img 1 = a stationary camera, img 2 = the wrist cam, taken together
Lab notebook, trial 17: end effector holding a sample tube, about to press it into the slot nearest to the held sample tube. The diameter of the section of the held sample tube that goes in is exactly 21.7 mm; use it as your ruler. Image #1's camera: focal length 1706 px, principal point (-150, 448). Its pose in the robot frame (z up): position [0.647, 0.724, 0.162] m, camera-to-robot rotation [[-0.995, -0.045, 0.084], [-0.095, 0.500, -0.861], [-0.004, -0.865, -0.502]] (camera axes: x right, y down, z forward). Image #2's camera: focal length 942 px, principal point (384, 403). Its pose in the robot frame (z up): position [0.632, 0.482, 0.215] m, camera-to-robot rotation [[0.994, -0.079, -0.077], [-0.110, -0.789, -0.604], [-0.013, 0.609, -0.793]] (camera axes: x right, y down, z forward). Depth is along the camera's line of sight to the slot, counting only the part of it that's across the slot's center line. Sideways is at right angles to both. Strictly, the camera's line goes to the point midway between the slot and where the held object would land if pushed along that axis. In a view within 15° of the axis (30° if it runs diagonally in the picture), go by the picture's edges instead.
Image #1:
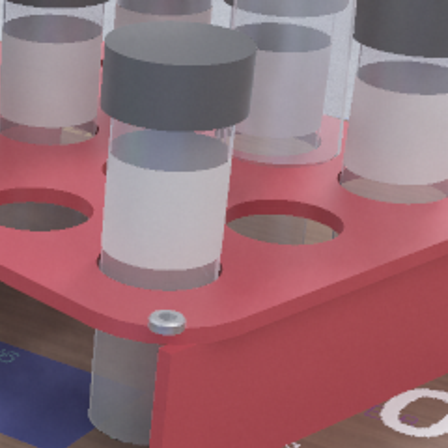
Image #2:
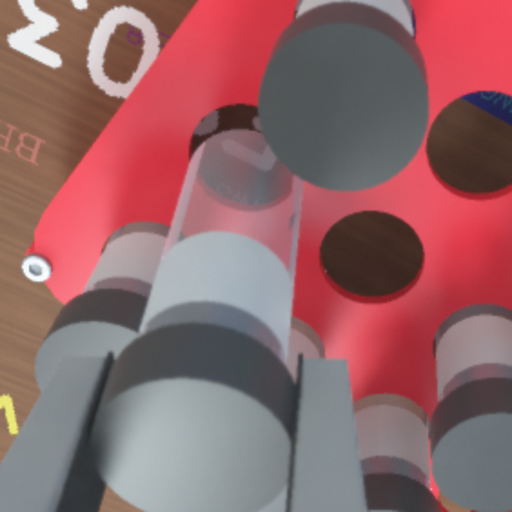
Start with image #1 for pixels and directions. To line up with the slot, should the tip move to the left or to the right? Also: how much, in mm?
2 mm right

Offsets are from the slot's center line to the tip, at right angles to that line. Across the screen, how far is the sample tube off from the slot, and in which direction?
2 mm to the left

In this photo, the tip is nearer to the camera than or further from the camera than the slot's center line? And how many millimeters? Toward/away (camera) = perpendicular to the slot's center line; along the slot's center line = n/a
2 mm nearer

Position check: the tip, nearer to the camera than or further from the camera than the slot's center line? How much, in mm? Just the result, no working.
2 mm nearer
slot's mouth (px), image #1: (283, 221)
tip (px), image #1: (281, 152)
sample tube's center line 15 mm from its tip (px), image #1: (288, 74)
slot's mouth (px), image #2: (245, 159)
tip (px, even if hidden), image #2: (246, 181)
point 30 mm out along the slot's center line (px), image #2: (223, 227)
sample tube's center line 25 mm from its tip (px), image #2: (232, 251)
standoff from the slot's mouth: 15 mm
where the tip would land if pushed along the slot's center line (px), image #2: (255, 150)
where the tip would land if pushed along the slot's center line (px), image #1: (271, 224)
